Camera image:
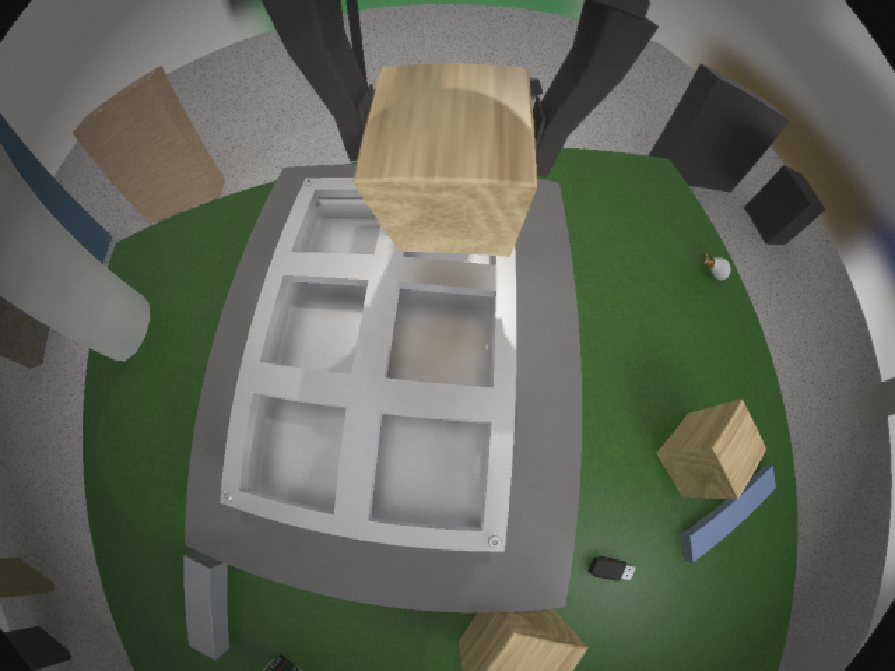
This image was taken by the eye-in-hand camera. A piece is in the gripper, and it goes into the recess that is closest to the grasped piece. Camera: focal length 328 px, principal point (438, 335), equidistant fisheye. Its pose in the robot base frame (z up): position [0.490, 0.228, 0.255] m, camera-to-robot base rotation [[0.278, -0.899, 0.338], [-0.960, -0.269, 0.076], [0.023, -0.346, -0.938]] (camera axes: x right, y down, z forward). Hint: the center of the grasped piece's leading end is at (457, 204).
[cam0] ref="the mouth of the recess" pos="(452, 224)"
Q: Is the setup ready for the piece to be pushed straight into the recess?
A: Not yet. Swing the piece's tail end 5 degrees right and 17 degrees away from the camera, pivoting on its lower end. Move the piece 1 mm left and 16 mm away from the camera. Then slide it straight in.
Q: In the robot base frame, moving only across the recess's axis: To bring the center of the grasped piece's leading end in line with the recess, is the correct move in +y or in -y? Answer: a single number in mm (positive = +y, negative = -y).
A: 4
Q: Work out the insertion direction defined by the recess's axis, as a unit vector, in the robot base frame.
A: [0.00, 0.00, -1.00]
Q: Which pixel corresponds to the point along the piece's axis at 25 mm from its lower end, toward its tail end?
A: (454, 178)
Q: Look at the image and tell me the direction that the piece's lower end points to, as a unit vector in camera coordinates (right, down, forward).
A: [0.09, 0.07, 0.99]
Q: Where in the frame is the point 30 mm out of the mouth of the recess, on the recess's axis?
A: (456, 189)
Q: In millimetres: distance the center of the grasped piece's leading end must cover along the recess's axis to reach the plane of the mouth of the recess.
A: 35 mm
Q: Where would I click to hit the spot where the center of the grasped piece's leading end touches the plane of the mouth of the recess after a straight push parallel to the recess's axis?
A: (452, 245)
